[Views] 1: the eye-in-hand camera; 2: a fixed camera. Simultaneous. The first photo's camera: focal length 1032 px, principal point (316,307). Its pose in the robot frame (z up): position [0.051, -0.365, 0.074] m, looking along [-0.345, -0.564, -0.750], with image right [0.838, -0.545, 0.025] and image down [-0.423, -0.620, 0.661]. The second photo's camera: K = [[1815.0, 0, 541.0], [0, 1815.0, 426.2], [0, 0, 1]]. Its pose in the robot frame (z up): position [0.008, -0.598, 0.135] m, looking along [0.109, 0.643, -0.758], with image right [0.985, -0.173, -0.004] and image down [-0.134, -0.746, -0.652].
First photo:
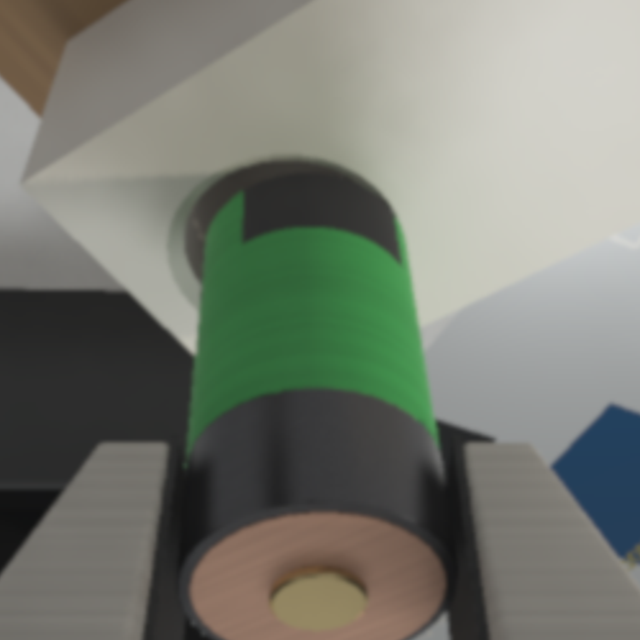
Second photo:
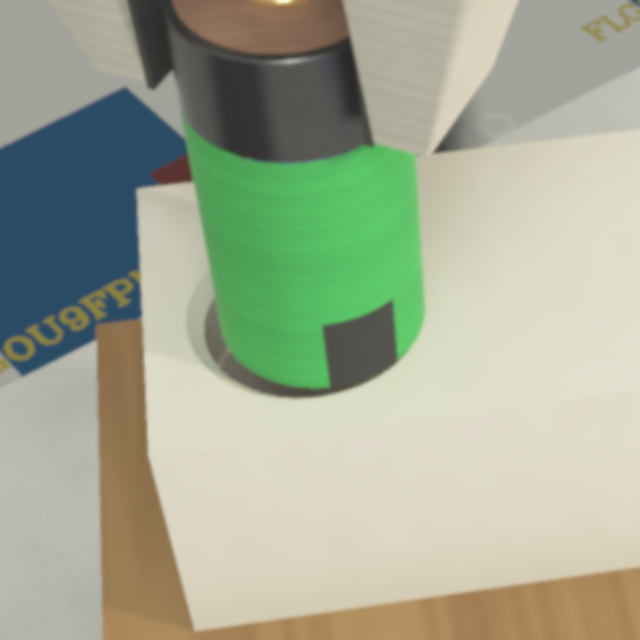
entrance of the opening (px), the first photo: (285,254)
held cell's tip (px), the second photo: (323,314)
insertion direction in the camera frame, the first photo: [-0.02, -0.66, 0.75]
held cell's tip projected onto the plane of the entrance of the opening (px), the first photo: (305,254)
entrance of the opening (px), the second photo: (306,309)
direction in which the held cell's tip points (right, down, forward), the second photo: [0.00, 0.65, 0.76]
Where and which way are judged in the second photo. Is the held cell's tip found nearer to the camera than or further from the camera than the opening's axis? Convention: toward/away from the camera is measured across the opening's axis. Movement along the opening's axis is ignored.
nearer
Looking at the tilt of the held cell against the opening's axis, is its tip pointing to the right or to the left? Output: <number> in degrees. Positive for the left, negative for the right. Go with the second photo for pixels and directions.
0
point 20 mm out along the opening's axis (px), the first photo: (286,364)
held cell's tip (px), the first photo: (305,255)
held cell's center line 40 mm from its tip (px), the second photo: (291,60)
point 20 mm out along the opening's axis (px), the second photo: (288,192)
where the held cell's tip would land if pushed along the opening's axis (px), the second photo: (323,315)
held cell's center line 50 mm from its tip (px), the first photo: (318,592)
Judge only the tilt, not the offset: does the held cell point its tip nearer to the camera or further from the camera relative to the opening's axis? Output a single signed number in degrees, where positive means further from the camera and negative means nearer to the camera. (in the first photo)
0
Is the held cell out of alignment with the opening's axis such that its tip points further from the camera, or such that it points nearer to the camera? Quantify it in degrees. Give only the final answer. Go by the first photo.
0 deg
